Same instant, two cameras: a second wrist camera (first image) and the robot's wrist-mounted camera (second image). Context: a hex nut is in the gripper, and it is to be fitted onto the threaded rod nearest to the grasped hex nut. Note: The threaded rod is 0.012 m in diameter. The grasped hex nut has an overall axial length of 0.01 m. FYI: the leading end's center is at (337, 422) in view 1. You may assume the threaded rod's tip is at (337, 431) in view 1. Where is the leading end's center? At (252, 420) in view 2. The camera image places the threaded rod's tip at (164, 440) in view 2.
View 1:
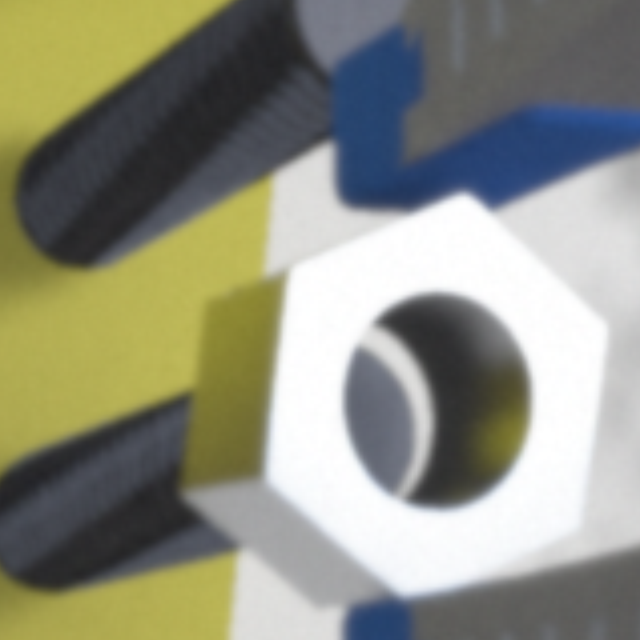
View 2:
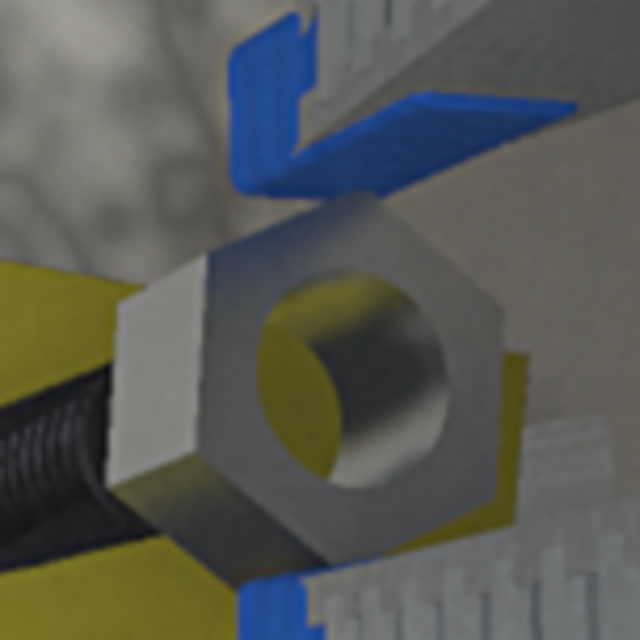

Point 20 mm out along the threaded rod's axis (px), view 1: (545, 365)
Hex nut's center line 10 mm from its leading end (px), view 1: (437, 401)
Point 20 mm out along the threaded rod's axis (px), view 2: (355, 380)
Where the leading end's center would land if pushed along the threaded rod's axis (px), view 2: (208, 433)
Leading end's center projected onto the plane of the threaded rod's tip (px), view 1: (292, 437)

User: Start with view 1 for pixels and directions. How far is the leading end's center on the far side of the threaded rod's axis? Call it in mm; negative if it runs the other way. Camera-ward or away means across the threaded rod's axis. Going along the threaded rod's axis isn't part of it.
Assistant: -3

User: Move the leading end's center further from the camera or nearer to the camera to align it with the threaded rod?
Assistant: Further

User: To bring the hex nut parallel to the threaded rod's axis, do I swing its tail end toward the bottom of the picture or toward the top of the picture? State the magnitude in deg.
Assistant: Up, 3 degrees

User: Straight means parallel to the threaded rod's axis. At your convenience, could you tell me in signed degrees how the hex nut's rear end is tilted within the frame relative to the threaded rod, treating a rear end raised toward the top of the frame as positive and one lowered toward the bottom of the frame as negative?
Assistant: -3°

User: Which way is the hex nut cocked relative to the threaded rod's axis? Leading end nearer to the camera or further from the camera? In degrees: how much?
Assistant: Further, 1 degree
